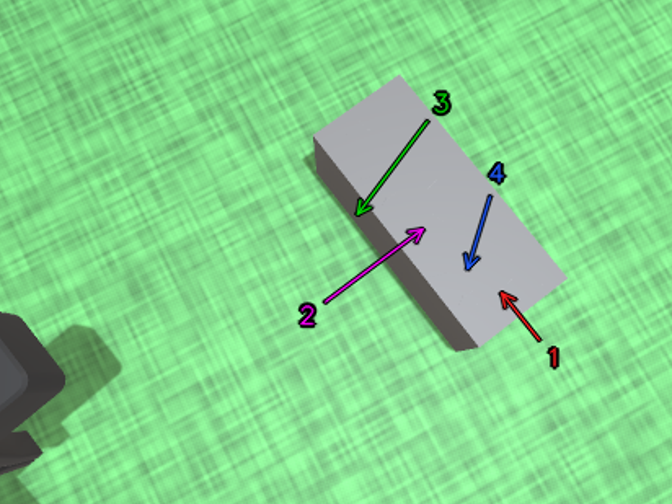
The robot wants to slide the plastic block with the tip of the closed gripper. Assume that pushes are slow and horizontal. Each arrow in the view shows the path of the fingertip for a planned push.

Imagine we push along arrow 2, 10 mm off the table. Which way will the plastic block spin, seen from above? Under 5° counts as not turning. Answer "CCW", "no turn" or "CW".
no turn
